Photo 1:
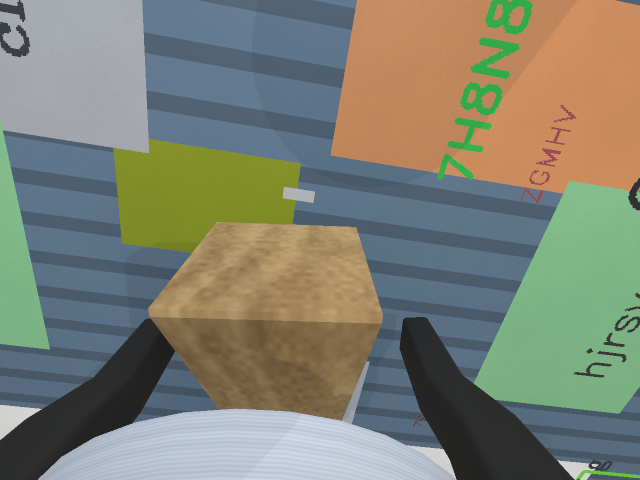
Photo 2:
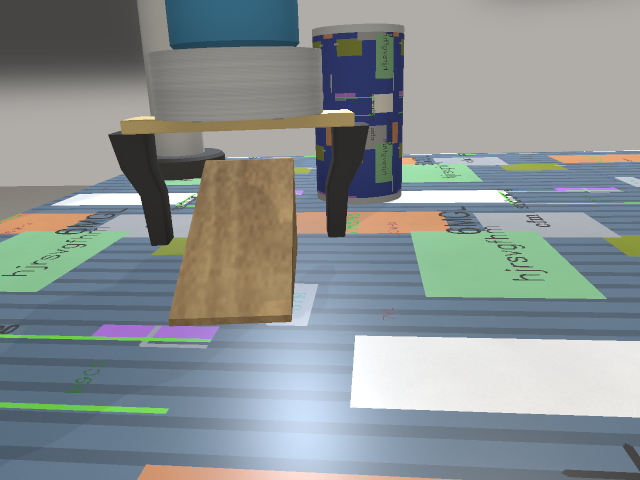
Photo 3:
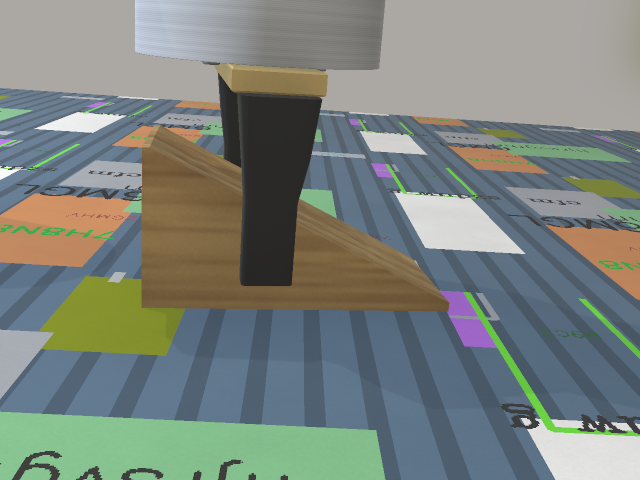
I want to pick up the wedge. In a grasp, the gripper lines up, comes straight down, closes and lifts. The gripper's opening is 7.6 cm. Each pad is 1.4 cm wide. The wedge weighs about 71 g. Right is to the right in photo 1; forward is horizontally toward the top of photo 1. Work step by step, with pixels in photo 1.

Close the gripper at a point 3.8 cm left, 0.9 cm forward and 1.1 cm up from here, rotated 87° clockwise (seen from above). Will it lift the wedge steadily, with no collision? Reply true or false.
Open fingertips: [110, 211] and [179, 425]
Their height above the table: 2.6 cm
Way in: clear.
Between the pads: nothing. They close 0.5 cm to the side of it.
Answer: false
